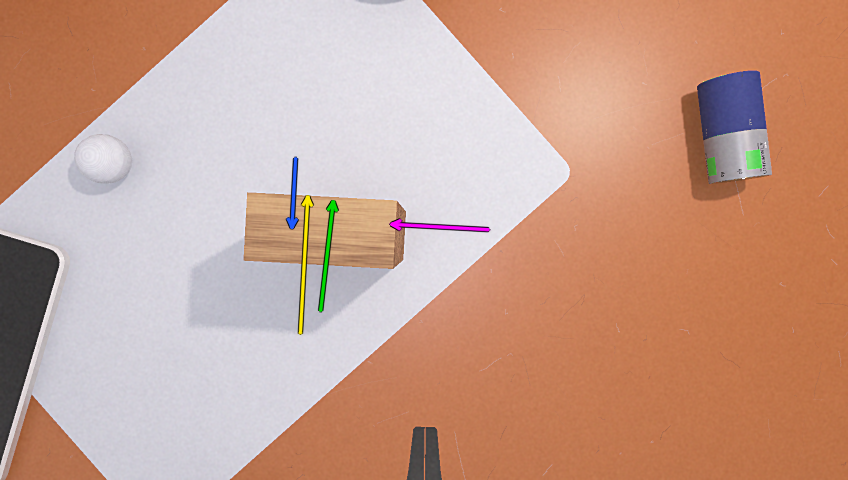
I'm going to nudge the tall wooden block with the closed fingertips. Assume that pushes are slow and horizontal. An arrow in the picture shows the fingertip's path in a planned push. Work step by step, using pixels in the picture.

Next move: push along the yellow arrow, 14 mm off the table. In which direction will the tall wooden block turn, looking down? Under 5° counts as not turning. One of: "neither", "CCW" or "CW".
Center of mass: (338, 231)
Path: (300, 332) to (307, 197)
Looking along the push, its line passes 26 mm left of the center of mass.
Pushing on the left turns it clockwise.
Answer: CW
